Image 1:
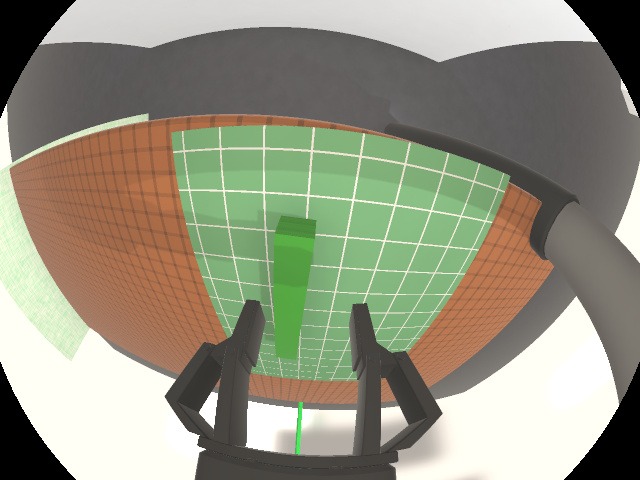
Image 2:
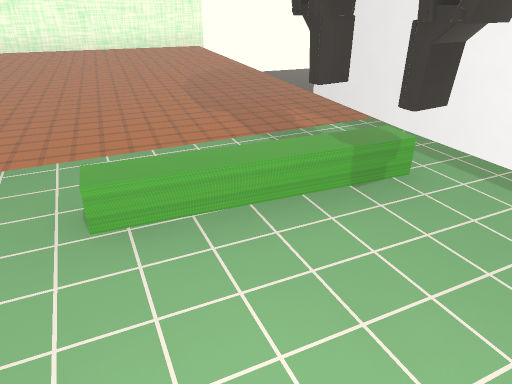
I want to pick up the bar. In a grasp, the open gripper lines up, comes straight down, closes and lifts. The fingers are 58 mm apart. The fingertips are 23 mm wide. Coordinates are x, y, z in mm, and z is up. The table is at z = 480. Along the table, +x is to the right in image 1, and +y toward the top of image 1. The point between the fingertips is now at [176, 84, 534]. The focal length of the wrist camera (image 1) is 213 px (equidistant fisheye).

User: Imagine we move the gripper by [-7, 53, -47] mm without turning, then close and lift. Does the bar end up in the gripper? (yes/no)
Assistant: no

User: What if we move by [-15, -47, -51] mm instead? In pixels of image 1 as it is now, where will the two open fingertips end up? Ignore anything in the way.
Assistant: [267, 297] and [326, 299]

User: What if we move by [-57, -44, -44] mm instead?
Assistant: [226, 297] and [282, 302]

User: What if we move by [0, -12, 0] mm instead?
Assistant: [266, 321] and [348, 324]

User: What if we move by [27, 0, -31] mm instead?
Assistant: [305, 280] and [381, 280]

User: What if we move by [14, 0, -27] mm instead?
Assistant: [289, 283] and [366, 284]

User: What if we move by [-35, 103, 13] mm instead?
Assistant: [146, 166] and [274, 148]

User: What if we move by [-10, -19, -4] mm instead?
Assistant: [256, 321] and [333, 325]

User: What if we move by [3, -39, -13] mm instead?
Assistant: [278, 327] and [348, 328]
